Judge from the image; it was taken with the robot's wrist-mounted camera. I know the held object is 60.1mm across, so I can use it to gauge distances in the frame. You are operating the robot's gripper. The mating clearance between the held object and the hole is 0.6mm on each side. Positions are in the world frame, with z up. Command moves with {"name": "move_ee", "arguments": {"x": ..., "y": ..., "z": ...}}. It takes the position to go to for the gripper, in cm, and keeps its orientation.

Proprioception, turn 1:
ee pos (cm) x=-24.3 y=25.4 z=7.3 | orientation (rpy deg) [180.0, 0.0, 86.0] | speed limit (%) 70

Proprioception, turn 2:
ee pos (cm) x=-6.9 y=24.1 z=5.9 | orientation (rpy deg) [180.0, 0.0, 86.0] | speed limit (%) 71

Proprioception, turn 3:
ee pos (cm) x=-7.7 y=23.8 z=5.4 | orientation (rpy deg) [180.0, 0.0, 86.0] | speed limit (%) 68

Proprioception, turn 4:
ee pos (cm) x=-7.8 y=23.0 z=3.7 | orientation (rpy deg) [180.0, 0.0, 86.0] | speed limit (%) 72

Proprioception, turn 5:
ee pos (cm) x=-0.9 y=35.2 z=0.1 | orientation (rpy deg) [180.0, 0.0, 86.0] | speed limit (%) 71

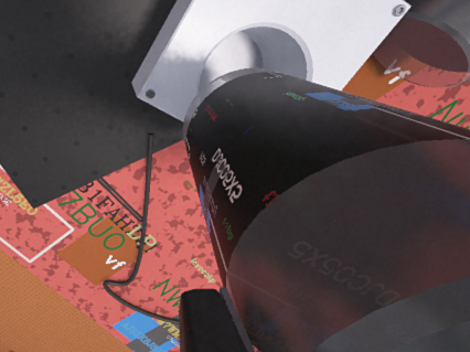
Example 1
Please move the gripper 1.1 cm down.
{"name": "move_ee", "arguments": {"x": -0.9, "y": 35.2, "z": -1.0}}

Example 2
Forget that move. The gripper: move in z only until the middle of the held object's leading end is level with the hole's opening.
{"name": "move_ee", "arguments": {"x": -0.9, "y": 35.2, "z": -2.3}}
